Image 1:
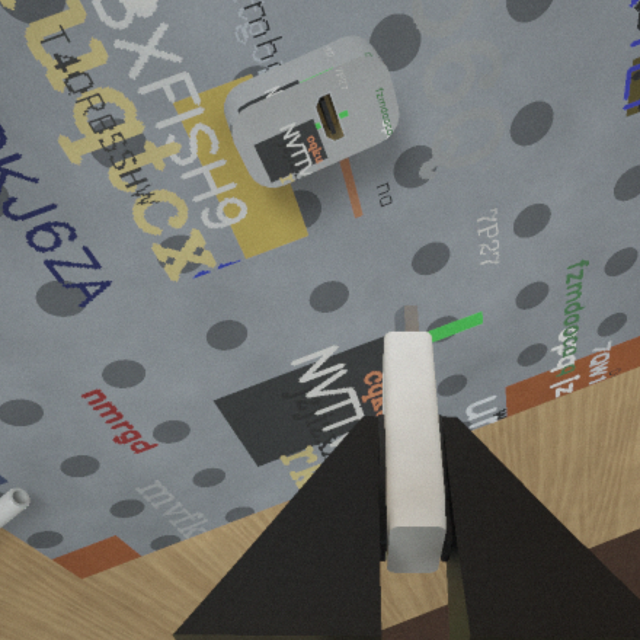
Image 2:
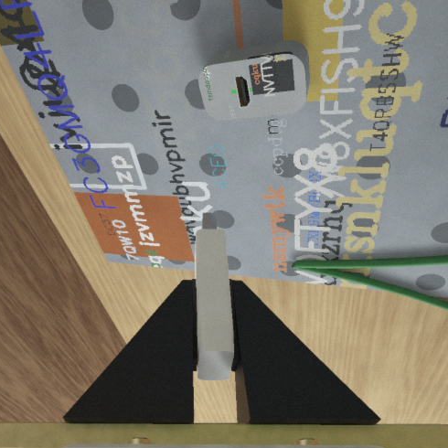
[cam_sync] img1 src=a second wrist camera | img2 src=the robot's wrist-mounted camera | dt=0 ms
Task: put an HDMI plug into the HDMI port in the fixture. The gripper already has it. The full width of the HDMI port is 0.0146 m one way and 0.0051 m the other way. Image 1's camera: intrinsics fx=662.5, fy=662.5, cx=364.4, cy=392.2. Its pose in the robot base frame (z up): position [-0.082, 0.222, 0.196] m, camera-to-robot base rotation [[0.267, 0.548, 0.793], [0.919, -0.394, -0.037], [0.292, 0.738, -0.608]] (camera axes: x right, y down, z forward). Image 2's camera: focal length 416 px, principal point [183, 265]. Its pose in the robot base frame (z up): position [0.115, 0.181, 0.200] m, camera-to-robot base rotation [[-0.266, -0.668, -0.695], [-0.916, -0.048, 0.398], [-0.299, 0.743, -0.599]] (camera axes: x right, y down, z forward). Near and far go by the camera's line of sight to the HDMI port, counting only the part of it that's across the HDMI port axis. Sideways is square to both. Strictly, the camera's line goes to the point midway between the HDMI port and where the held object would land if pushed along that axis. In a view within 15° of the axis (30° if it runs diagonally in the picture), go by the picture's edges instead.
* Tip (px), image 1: [404, 328]
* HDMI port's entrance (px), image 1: [329, 118]
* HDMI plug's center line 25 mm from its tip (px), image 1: [409, 424]
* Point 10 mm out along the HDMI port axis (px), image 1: [338, 135]
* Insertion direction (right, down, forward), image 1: [-0.29, -0.74, 0.61]
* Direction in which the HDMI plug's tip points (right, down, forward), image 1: [0.00, -0.77, 0.63]
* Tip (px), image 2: [208, 227]
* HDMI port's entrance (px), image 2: [243, 91]
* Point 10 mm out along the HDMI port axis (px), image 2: [238, 102]
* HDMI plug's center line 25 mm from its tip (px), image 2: [211, 287]
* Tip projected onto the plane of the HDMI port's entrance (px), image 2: [258, 95]
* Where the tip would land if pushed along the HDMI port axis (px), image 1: [304, 121]
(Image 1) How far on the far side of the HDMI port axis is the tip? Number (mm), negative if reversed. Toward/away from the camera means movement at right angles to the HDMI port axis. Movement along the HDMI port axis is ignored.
-3
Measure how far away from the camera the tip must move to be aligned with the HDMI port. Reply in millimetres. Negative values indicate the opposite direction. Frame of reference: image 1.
+3
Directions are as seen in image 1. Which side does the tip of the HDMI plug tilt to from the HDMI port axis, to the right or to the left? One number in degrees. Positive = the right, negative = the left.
+16
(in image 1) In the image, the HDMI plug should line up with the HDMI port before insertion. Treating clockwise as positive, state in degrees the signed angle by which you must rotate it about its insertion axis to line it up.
-16°
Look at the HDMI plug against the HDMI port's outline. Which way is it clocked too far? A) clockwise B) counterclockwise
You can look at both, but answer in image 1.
A
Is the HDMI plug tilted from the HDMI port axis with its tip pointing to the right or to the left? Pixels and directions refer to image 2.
Left
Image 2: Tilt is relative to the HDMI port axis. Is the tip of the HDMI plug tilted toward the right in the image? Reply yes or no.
no
